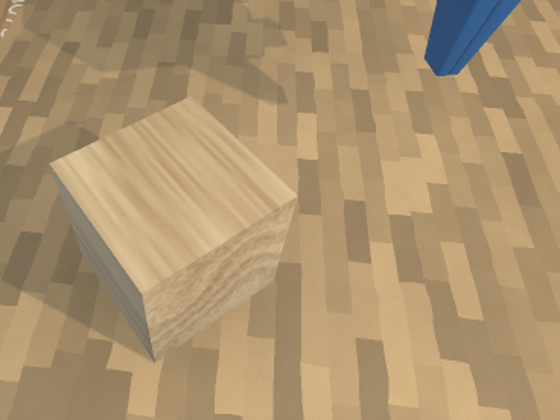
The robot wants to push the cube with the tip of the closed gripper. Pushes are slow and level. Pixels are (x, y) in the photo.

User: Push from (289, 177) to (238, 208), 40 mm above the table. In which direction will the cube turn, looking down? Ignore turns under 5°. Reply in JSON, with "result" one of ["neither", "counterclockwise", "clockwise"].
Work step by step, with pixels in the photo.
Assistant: In the photo, it goes mostly left.
The center of mass is at (173, 228). Projected to the push's height, it's at (172, 213).
The push's line passes below the center of mass.
Pushing left, below the center of mass, turns it clockwise.
Answer: {"result": "clockwise"}
